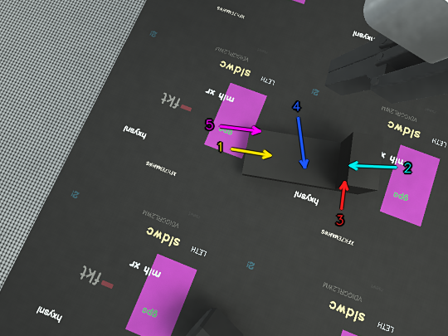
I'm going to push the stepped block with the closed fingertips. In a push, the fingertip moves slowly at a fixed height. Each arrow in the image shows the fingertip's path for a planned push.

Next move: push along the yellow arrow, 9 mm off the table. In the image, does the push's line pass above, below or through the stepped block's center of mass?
Through it

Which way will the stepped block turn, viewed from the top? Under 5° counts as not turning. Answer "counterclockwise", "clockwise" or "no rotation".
no rotation
